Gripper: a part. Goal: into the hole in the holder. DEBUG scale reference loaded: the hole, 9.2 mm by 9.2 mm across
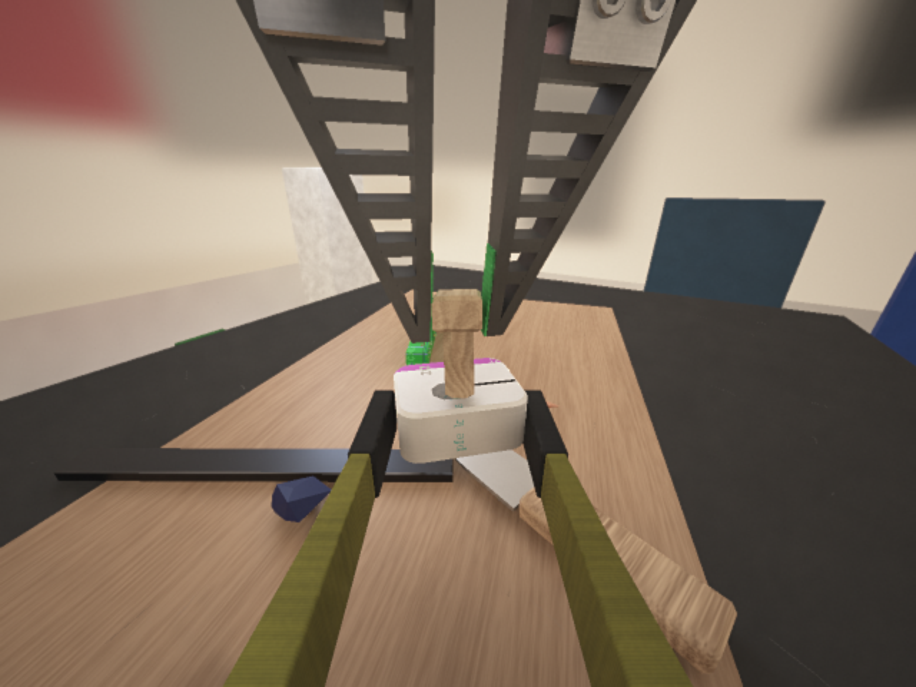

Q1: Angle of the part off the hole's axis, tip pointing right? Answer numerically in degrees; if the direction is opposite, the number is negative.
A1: 2
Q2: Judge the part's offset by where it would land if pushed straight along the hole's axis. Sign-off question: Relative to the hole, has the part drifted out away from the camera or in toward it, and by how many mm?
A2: In toward the camera, 4.5 mm
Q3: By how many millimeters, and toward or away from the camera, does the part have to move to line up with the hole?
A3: 4.5 mm away from the camera.
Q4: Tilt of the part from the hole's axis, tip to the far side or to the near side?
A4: near side
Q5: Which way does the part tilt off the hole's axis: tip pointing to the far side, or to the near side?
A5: near side
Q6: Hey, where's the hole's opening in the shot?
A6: [447, 390]
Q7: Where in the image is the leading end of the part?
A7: [460, 392]
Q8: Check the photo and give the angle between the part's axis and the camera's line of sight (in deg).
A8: 64
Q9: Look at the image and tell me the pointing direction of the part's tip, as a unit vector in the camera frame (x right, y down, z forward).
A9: [0.03, 0.95, 0.30]
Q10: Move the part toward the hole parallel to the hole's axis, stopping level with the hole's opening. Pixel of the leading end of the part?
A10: [460, 398]
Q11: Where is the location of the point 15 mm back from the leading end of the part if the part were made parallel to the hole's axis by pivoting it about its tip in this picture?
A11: [460, 342]
